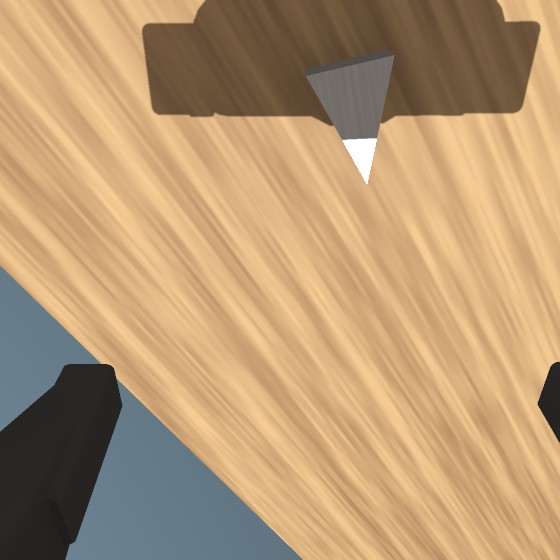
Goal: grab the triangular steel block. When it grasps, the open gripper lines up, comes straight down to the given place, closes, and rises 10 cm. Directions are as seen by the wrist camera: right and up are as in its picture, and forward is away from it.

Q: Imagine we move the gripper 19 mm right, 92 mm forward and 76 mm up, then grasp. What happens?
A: The fingers miss it, and close on air.

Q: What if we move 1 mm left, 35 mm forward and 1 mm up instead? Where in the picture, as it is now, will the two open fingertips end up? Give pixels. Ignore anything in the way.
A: (156, 354) and (472, 353)
